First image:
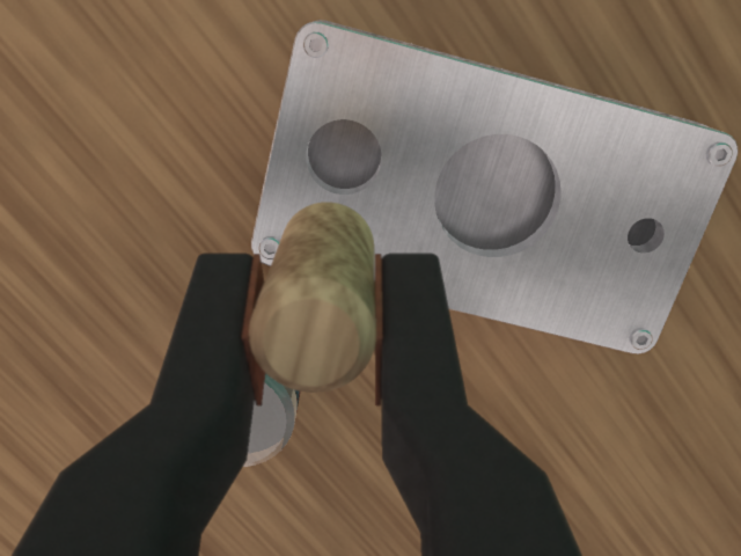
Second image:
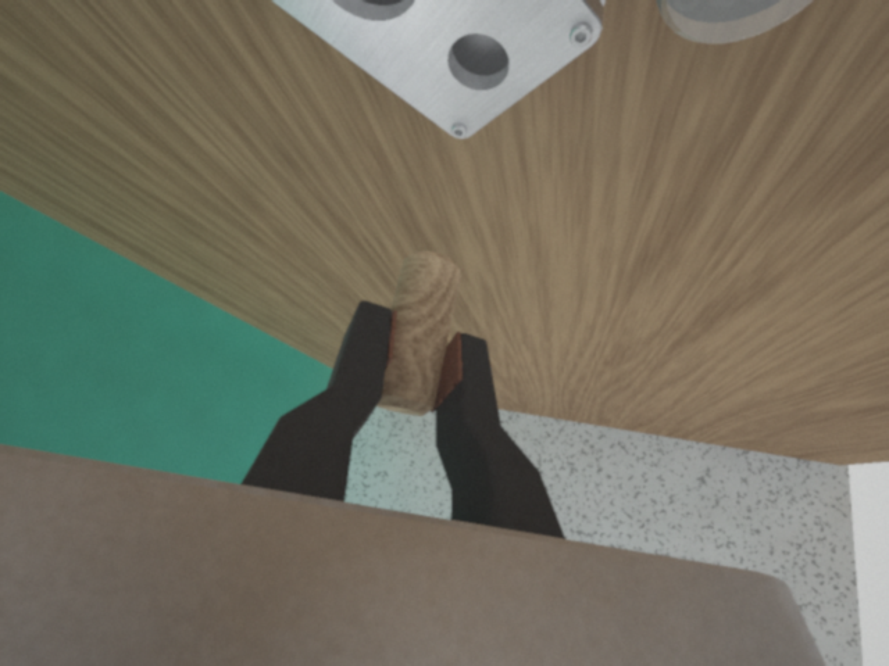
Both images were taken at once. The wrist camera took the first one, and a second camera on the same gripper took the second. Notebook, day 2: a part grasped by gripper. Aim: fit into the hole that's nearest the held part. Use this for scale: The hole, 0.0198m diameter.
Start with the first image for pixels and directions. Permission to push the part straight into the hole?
Yes. It's lined up and straight, so push it straight in.
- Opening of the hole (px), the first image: (343, 157)
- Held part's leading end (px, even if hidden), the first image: (328, 243)
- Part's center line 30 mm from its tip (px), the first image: (316, 311)
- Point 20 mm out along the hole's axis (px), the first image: (340, 174)
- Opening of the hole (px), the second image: (478, 63)
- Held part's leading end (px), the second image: (433, 262)
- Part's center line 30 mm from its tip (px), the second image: (408, 370)
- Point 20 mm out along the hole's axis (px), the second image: (466, 113)
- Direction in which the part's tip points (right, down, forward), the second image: [0.20, -0.94, 0.29]
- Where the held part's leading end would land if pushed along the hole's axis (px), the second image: (479, 61)
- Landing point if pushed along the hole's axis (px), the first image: (343, 161)
